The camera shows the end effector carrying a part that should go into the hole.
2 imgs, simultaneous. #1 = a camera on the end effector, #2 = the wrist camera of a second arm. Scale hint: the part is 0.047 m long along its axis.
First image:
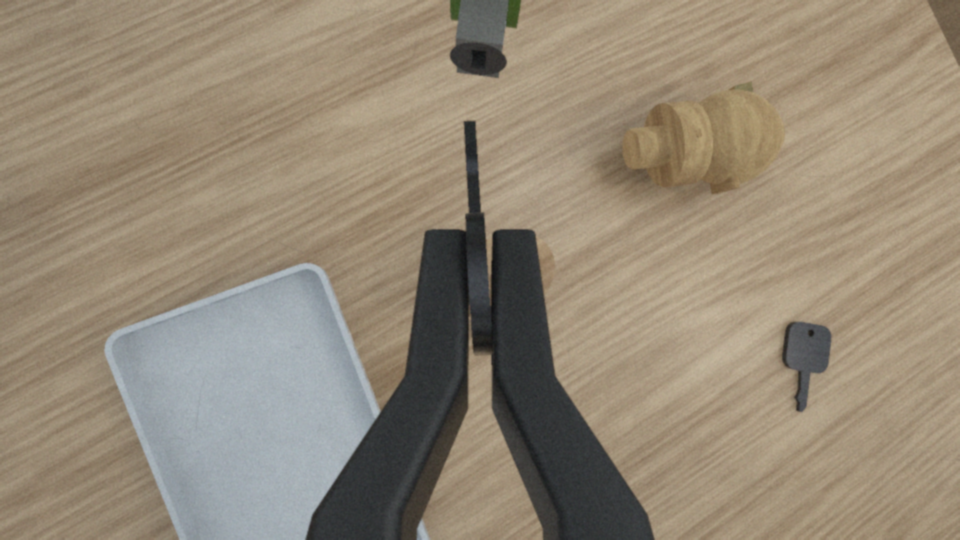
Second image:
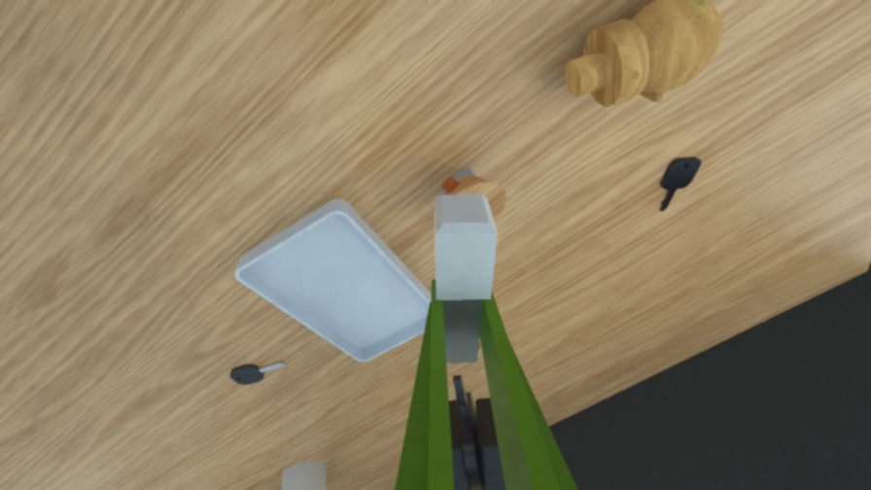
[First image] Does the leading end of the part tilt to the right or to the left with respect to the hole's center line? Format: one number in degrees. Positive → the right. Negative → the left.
-10.5

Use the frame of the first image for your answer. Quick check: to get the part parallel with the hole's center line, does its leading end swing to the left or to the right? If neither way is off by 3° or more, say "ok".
Right

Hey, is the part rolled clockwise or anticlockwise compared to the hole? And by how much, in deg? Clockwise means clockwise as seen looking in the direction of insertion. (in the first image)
2.2° anticlockwise

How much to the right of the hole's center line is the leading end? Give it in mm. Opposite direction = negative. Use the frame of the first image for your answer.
0.1
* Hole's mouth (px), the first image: (478, 59)
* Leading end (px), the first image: (469, 122)
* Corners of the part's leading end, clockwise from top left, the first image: (463, 120), (475, 120), (475, 124), (463, 124)
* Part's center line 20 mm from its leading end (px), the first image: (475, 215)
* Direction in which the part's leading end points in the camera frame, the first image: [-0.06, -0.98, 0.18]
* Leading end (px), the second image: (456, 377)
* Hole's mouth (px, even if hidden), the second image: (457, 343)
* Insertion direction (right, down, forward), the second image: [0.00, -0.83, -0.55]
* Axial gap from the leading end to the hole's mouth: 14.6 mm
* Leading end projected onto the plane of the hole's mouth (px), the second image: (458, 345)
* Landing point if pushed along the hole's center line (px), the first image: (478, 58)

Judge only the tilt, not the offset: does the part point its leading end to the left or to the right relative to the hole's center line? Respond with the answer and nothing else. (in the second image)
Left

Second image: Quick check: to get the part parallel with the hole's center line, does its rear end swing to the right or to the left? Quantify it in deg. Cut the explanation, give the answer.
10.6° left
